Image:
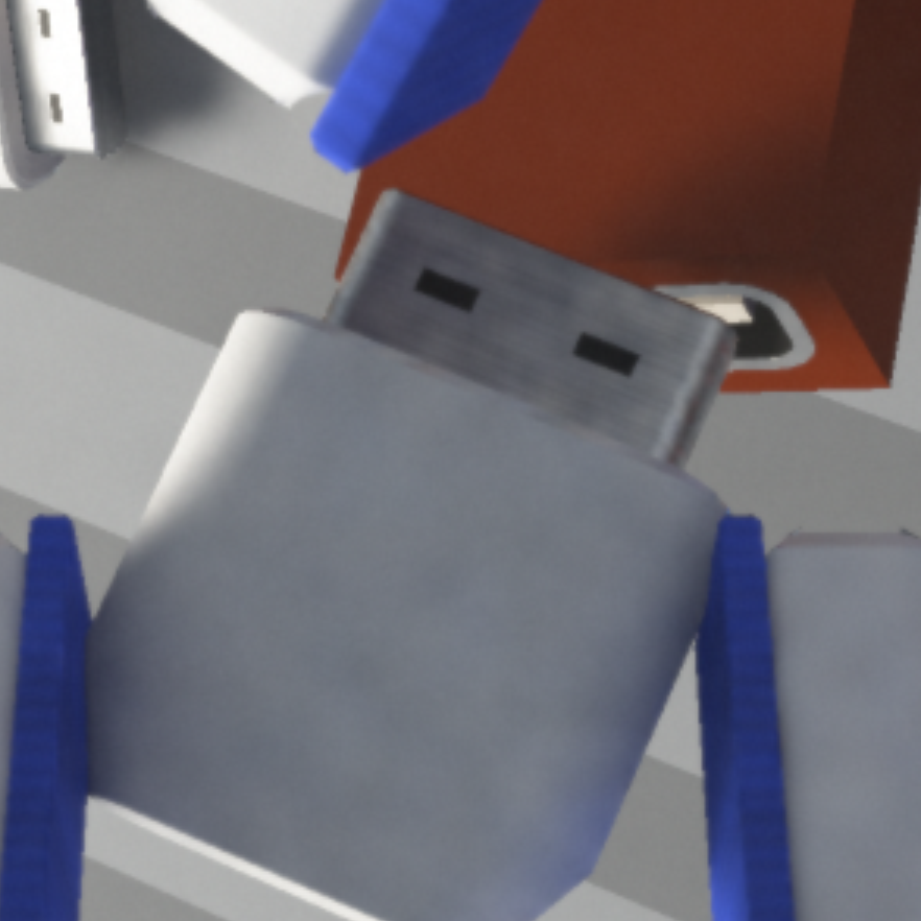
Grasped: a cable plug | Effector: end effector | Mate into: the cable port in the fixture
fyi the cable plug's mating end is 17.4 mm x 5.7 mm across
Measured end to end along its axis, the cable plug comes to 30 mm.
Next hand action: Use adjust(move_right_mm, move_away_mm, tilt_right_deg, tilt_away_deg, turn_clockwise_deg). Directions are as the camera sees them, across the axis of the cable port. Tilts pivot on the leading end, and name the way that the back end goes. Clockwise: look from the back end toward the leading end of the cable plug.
adjust(2.9, 9.2, 12, -11, -25)
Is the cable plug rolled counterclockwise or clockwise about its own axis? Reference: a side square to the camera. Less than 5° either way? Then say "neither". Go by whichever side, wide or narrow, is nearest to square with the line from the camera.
counterclockwise
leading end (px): (560, 271)
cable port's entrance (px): (610, 332)
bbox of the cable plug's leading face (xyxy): [381, 178, 741, 361]
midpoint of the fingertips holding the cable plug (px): (395, 579)
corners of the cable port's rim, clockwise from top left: (423, 308), (762, 292), (803, 356), (473, 368)
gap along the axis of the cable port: 2.3 mm
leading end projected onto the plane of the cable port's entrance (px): (569, 228)
